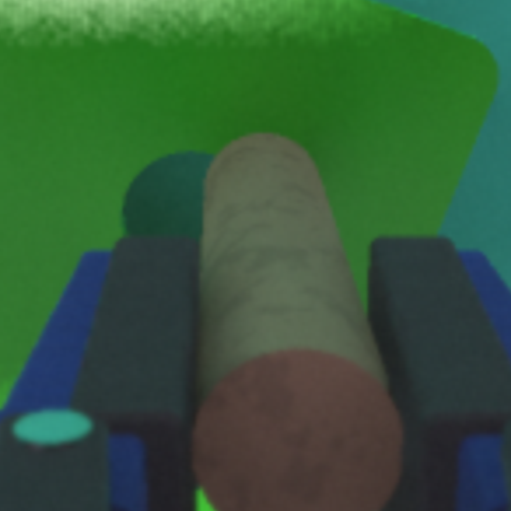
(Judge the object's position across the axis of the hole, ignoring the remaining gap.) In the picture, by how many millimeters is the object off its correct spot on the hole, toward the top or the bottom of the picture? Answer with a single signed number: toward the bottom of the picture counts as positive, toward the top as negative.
-5.1 mm
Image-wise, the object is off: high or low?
High
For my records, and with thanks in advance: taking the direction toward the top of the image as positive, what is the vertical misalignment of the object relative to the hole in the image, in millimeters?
+5.1 mm
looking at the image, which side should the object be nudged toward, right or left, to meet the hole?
left
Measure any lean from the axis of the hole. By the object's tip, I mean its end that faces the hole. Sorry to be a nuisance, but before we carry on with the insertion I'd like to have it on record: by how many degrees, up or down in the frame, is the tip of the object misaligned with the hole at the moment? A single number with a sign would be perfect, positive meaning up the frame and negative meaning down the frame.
-2°
